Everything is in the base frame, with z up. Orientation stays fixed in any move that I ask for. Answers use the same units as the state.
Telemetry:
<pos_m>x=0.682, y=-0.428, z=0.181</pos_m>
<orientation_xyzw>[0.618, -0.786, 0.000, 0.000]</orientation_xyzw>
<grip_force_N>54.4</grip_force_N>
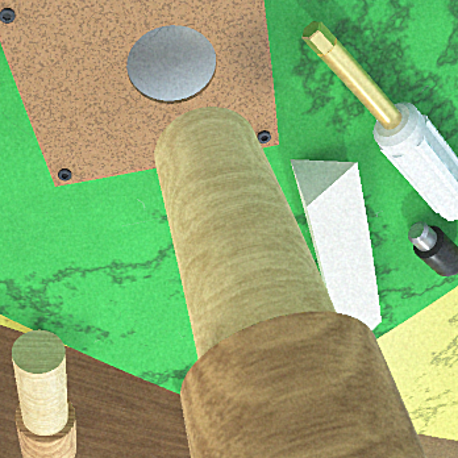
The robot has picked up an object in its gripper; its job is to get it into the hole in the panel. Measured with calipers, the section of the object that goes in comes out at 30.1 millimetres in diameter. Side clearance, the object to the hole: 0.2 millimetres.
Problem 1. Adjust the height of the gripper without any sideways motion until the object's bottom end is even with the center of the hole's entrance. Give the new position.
x=0.682, y=-0.428, z=0.141
